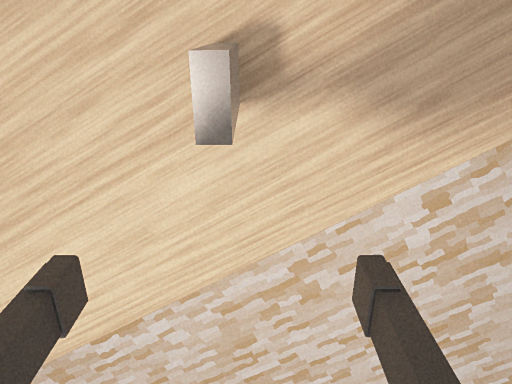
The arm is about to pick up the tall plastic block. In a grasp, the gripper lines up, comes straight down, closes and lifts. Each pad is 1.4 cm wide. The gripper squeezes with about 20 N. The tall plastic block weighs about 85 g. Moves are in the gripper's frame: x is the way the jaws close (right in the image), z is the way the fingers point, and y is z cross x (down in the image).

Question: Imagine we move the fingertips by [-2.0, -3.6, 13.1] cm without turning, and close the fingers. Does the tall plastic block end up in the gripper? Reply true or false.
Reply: true
